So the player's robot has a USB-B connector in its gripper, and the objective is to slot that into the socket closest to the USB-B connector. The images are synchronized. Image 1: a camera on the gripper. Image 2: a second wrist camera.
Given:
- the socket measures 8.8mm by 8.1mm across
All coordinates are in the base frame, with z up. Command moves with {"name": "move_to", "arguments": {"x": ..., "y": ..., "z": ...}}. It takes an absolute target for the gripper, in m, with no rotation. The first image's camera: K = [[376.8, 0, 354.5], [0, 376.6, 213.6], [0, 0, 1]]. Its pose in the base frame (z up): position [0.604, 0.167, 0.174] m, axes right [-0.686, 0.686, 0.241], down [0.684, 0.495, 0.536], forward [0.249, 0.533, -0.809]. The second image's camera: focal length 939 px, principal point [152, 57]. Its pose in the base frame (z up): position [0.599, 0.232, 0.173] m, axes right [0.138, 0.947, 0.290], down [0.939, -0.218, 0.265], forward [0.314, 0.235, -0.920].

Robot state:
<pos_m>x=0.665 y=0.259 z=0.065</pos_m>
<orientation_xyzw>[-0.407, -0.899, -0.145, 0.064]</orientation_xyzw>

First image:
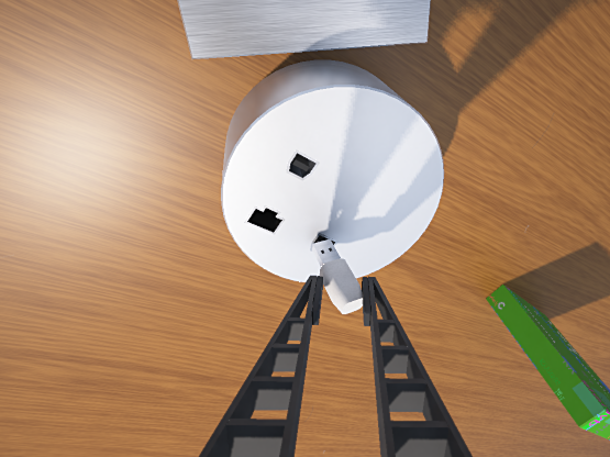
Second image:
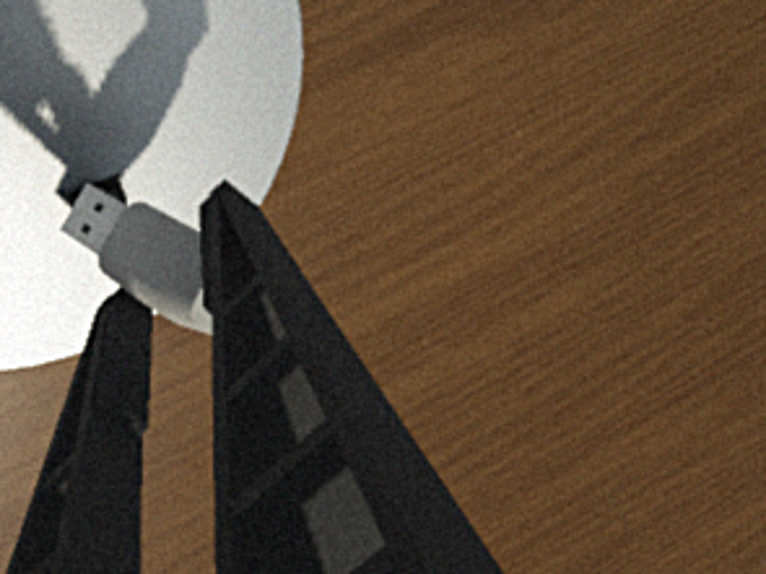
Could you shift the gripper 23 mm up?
{"name": "move_to", "arguments": {"x": 0.665, "y": 0.259, "z": 0.088}}
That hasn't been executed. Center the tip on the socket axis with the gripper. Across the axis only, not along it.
{"name": "move_to", "arguments": {"x": 0.666, "y": 0.262, "z": 0.065}}
